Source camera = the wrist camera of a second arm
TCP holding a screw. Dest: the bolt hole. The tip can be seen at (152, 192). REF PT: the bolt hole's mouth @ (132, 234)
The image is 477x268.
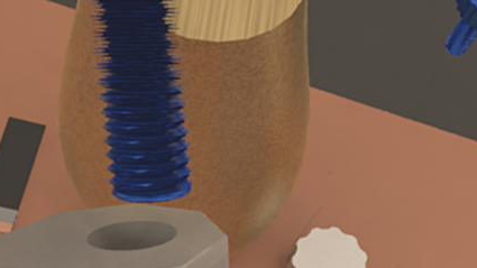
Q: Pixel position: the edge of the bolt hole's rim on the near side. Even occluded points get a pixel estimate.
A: (133, 250)
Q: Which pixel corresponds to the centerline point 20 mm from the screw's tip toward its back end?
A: (137, 45)
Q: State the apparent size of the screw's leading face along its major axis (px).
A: 80 px
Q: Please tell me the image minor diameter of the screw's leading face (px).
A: 20 px
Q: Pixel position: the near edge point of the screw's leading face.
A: (154, 203)
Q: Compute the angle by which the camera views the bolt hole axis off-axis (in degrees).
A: 71.1°
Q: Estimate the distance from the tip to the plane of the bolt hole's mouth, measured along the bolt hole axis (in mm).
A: 6 mm
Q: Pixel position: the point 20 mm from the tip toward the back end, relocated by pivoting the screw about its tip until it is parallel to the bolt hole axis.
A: (137, 45)
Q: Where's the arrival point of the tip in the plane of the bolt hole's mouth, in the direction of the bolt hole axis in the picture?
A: (156, 232)
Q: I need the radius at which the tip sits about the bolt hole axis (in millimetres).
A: 4 mm
